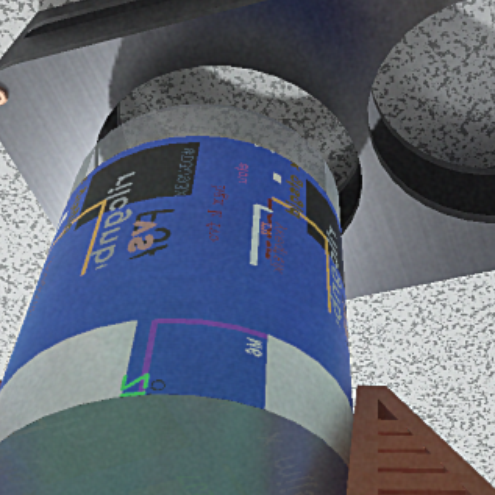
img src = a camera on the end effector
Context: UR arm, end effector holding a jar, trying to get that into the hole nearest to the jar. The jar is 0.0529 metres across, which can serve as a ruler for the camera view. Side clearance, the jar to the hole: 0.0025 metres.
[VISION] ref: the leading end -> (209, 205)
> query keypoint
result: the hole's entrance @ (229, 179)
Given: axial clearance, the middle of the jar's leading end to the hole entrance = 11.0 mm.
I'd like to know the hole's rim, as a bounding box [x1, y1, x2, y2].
[94, 67, 361, 275]
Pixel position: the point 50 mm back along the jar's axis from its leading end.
(178, 429)
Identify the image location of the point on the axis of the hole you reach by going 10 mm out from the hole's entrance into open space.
(220, 210)
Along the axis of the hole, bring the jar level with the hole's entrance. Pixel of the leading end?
(218, 170)
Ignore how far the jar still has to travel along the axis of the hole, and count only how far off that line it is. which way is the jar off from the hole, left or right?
left
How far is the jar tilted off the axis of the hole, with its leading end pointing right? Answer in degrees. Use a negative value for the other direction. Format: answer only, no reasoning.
-5.4
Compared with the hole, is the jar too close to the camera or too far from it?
Too close
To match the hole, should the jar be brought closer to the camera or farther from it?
Farther
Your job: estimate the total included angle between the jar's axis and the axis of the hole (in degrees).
5.5 deg
